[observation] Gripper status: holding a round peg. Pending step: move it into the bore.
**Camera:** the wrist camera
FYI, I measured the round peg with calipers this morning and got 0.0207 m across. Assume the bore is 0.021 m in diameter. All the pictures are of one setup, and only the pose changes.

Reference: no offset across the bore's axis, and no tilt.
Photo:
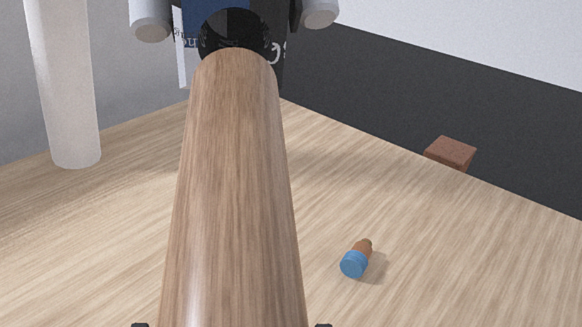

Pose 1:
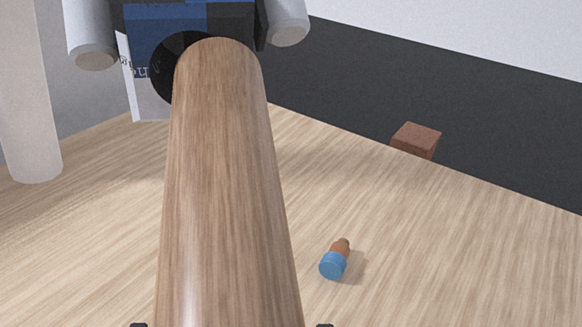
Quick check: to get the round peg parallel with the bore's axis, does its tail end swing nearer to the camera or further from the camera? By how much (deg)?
1° nearer

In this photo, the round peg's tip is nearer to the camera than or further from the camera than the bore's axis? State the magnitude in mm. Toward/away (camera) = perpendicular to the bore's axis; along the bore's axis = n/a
0.1 mm further

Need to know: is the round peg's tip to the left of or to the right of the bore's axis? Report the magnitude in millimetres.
5.8 mm right

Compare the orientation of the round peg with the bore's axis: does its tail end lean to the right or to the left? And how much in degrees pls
2° left

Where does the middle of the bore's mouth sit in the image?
(193, 73)

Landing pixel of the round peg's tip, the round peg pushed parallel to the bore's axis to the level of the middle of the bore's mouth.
(217, 72)

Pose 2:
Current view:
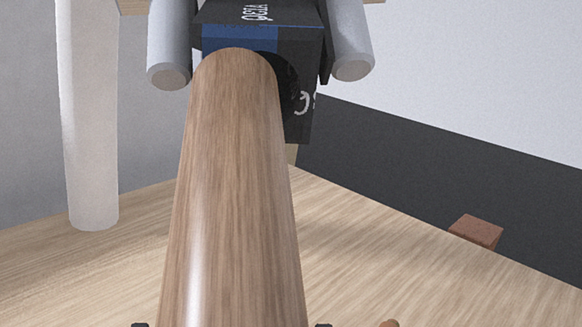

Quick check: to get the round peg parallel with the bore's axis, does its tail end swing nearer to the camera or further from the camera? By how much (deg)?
9° nearer

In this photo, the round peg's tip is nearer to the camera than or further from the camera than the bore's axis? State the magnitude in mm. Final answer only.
1.9 mm nearer

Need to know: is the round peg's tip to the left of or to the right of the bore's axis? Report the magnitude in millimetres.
6.1 mm left

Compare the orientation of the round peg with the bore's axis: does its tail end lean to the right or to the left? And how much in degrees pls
4° right

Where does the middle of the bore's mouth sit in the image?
(259, 93)

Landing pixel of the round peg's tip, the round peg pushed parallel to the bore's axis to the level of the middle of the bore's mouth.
(235, 82)

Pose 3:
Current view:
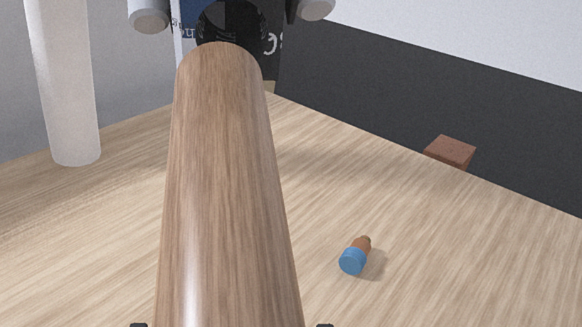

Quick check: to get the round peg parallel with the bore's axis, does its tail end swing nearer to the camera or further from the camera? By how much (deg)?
1° nearer

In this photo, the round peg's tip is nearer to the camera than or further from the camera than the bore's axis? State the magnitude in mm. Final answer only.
0.1 mm nearer

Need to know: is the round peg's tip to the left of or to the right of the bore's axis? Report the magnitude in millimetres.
2.8 mm left

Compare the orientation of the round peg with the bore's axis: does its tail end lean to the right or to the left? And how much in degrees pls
3° right

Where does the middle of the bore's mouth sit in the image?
(231, 36)

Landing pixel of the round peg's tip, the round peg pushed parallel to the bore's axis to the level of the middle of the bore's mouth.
(221, 35)

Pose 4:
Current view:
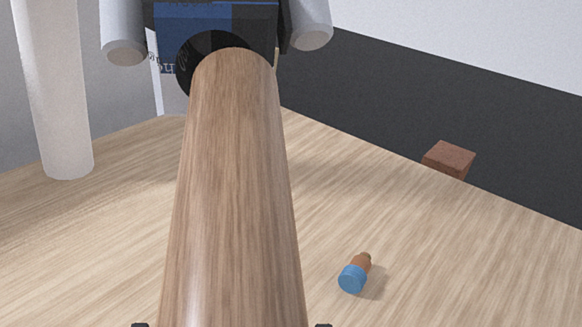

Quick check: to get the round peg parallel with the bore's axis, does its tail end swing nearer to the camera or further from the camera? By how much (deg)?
0°

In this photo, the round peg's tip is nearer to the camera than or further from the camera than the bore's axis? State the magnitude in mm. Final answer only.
0.7 mm further

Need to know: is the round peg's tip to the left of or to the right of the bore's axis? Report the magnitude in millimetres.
4.5 mm right

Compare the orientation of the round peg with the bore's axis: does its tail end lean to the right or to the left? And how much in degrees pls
0°

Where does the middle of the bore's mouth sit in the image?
(216, 71)

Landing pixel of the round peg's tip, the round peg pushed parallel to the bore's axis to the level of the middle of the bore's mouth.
(234, 74)

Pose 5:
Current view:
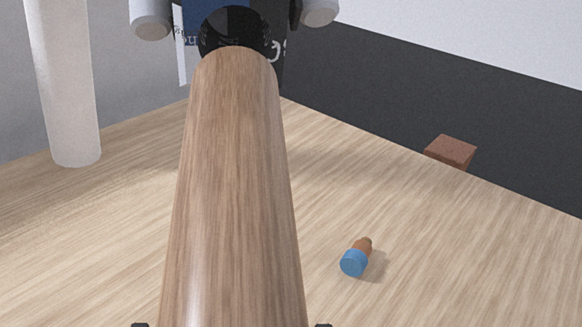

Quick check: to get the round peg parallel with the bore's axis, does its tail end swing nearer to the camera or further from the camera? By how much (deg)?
0°

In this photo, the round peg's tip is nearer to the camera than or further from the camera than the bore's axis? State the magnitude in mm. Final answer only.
0.1 mm nearer

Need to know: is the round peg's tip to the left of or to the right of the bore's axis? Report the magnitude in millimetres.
0.0 mm

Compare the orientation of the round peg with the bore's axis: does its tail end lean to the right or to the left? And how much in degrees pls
0°

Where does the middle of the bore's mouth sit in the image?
(234, 43)

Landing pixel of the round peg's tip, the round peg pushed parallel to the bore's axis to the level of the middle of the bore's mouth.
(234, 43)

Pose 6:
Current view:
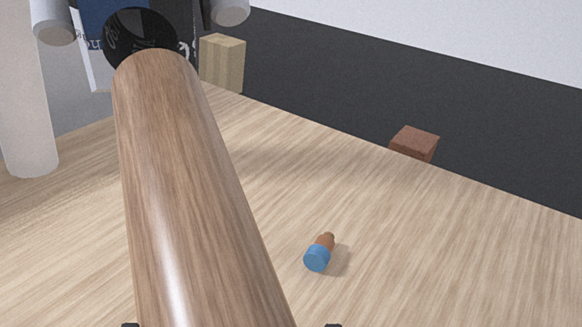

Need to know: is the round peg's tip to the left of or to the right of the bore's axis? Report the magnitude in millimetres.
5.4 mm right

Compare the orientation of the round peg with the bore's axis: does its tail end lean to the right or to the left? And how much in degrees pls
10° right

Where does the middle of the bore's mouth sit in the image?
(140, 46)

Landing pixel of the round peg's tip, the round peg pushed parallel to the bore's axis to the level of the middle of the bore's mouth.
(161, 47)

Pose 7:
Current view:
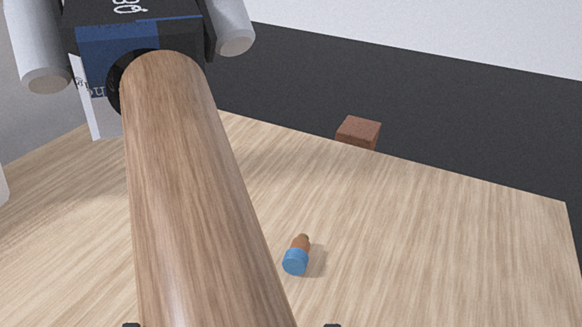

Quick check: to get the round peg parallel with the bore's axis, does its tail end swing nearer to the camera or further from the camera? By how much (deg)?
0°

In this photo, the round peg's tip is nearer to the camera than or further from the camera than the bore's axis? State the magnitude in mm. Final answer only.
1.6 mm nearer

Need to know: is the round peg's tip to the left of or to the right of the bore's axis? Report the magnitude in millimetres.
3.3 mm right

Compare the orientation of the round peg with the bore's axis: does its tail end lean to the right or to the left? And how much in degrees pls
0°

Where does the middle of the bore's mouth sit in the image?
(149, 88)

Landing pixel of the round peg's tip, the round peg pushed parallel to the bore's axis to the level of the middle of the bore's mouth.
(161, 80)
